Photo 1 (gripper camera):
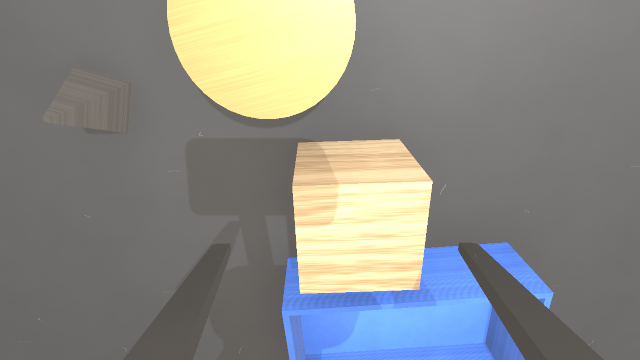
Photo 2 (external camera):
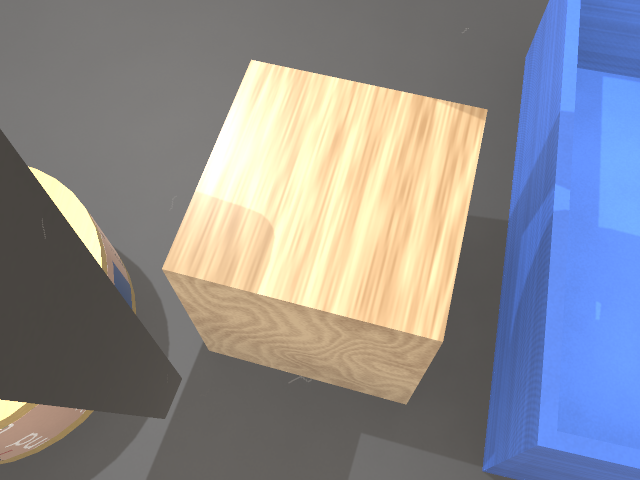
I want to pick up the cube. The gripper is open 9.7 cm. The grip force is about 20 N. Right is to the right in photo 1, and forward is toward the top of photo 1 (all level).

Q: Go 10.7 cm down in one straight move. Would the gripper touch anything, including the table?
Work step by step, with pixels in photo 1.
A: Path of the gripper's tip: (345, 246) to (332, 158)
Height above the table: 8.5 cm to -2.2 cm
After 8.6 cm, a finger hits the table at (414, 171).
Answer: Yes.
